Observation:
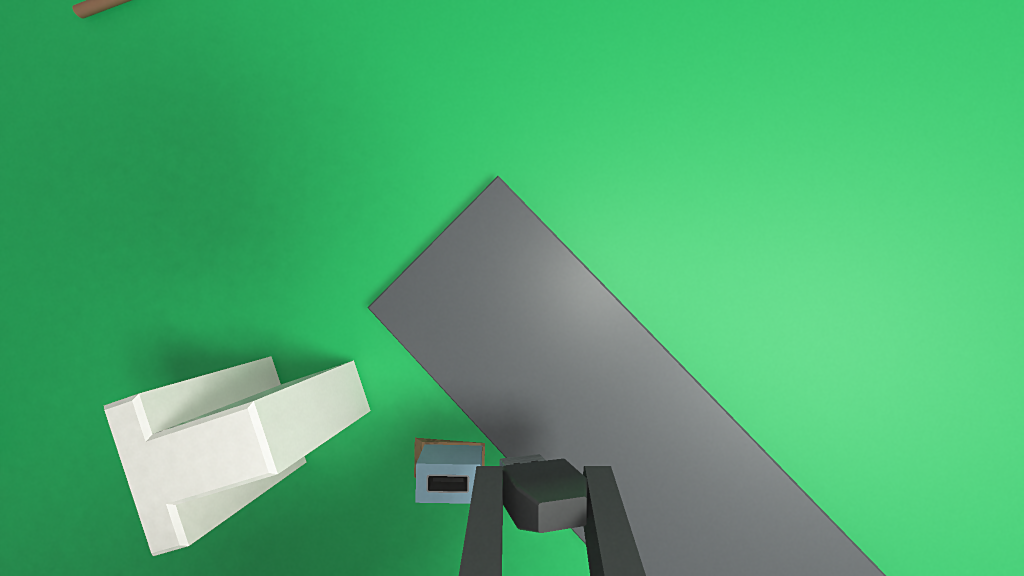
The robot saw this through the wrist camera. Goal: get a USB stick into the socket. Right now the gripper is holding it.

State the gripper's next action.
Tilt the USB stick's back end 15 deg left and 3 deg to the far side, pivoting on its tip. Shift the USB stick 20.7 mm left and 14.2 mm to the far side. Then guide it straight in.
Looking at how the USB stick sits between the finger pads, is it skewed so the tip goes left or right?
Left
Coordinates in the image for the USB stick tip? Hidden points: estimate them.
[519, 463]
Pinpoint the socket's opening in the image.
[447, 483]
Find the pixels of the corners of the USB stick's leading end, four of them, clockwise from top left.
[499, 458], [540, 453], [540, 469], [499, 474]
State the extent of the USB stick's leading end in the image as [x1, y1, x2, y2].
[499, 453, 540, 474]
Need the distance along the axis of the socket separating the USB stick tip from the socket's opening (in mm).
14.7
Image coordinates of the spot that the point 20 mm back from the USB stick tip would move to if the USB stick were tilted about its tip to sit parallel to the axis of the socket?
[523, 497]
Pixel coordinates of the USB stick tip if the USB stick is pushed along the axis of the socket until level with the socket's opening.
[518, 444]
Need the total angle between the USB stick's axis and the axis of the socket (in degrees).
16
